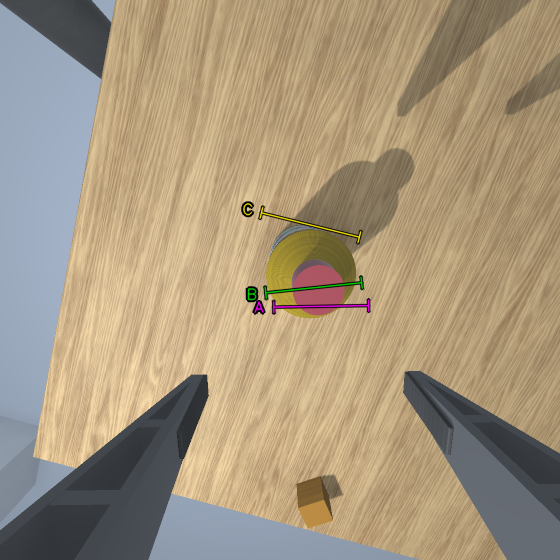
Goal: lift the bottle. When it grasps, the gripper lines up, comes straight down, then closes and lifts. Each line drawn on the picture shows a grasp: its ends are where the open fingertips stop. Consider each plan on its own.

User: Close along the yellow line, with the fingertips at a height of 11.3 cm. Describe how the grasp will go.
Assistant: The fingers miss it, and close on air.

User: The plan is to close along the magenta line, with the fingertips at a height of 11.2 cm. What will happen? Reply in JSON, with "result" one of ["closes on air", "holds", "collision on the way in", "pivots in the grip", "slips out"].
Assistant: {"result": "slips out"}
